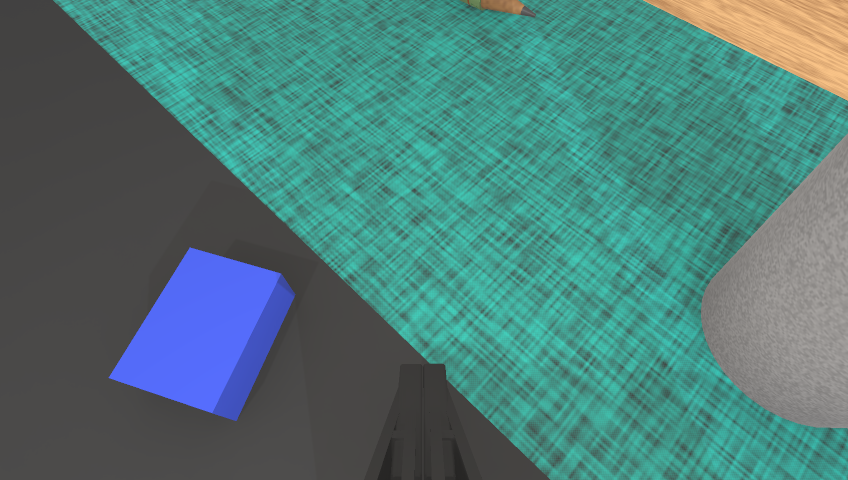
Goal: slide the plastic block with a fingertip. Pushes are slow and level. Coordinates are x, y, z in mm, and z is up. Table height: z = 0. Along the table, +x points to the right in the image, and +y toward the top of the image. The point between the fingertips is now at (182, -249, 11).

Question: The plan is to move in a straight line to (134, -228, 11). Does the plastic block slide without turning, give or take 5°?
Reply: No.

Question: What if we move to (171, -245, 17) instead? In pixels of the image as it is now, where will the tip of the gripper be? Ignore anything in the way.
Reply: (376, 363)
